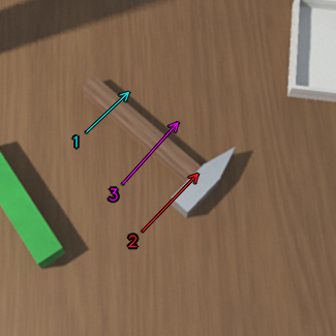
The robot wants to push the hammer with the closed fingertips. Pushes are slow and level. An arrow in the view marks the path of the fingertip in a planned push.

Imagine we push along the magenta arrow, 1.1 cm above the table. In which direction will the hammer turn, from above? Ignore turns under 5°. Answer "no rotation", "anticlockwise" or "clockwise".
clockwise
